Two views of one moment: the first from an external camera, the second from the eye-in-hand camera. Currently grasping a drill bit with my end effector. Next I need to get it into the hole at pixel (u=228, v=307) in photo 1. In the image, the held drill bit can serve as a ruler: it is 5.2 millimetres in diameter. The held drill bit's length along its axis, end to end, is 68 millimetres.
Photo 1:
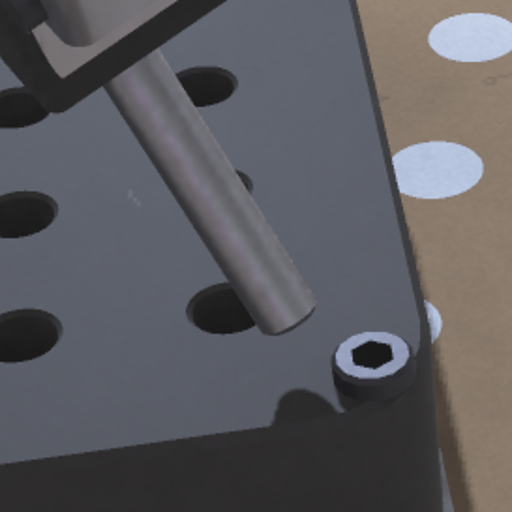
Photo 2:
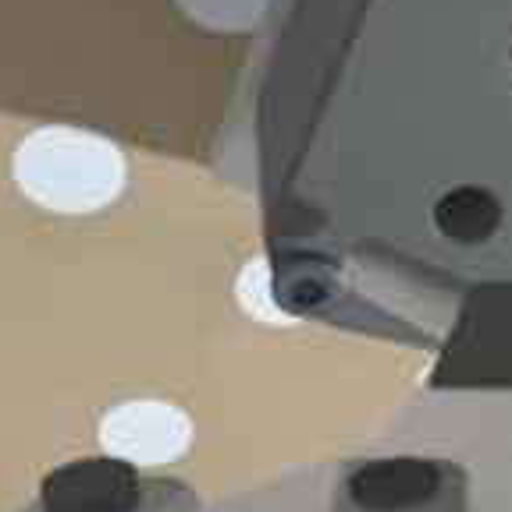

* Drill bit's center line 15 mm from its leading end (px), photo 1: (196, 171)
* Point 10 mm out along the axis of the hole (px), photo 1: (215, 215)
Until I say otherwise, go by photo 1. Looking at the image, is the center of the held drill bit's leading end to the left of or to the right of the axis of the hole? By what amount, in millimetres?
5 mm right
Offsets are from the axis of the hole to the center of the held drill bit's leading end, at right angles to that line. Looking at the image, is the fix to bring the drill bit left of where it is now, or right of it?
The fix is to bring it left.
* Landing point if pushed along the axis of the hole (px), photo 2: (360, 236)
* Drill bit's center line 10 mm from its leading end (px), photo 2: (427, 296)
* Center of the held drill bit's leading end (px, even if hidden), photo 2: (365, 264)
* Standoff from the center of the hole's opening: 4 mm
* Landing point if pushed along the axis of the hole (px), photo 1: (297, 361)
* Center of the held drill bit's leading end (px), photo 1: (292, 320)
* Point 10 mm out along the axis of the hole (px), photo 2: (484, 279)
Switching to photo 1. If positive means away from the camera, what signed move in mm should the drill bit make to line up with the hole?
+8 mm
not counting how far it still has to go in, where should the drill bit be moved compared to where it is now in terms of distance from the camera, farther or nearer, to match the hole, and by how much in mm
farther, 8 mm
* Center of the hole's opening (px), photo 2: (466, 216)
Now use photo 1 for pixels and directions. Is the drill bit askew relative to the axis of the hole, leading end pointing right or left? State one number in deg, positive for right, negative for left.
24
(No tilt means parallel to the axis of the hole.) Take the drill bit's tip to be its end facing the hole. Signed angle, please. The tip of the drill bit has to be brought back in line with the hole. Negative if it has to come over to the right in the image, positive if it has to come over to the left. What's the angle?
24°
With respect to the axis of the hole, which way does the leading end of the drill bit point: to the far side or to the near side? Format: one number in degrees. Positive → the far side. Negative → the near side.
-19
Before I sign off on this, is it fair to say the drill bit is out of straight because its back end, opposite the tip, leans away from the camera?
Yes
